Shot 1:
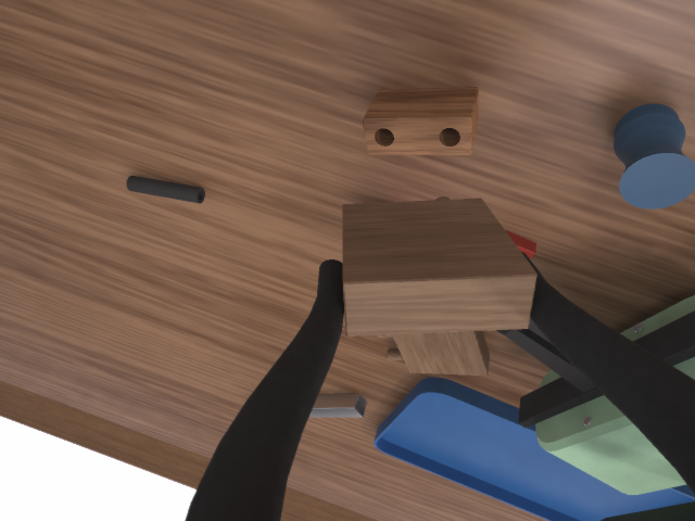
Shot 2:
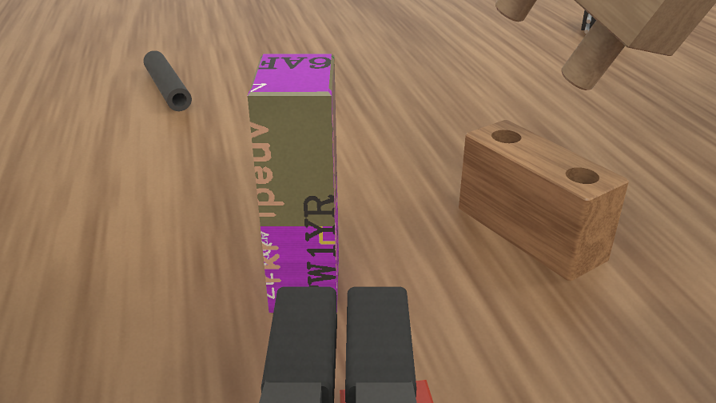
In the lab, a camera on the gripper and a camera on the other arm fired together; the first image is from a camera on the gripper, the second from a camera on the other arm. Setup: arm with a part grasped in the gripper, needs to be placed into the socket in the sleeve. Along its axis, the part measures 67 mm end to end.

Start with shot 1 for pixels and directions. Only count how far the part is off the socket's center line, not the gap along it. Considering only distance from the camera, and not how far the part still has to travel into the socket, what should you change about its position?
Move it closer to the camera
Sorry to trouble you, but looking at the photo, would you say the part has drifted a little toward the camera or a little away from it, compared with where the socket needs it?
away
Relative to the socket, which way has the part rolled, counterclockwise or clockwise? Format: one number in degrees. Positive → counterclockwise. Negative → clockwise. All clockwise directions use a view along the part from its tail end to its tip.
-5
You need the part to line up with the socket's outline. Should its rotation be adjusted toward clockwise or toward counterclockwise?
It should be adjusted toward counterclockwise.
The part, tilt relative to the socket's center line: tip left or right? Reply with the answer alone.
Left
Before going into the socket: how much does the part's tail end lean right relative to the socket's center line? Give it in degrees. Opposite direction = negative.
12
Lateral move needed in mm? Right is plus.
-4.9 mm
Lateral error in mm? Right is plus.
4.9 mm
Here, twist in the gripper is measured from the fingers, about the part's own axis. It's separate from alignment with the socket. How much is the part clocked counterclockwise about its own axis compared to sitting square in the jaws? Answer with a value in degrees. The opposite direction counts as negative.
0
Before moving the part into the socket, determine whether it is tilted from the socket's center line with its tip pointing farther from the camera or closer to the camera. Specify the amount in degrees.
Farther, 22°
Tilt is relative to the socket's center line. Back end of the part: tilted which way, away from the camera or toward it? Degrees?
Toward the camera, 22°
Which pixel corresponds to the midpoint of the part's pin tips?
(406, 207)
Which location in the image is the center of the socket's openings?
(416, 137)
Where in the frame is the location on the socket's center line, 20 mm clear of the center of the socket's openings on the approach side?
(406, 166)
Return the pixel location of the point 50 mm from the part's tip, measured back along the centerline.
(427, 273)
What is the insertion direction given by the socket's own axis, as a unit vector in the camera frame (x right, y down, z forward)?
[0.28, -0.71, 0.65]
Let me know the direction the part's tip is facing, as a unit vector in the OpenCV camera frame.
[-0.01, -0.47, 0.88]
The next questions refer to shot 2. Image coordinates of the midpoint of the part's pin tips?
(540, 45)
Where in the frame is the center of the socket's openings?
(542, 155)
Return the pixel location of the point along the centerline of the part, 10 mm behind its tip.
(566, 7)
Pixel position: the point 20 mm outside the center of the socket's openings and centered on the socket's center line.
(554, 83)
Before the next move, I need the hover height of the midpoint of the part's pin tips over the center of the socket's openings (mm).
32.1 mm
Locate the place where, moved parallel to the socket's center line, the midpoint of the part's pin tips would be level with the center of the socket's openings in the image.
(521, 168)
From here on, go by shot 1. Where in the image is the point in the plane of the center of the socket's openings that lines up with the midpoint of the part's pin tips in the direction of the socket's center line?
(422, 158)
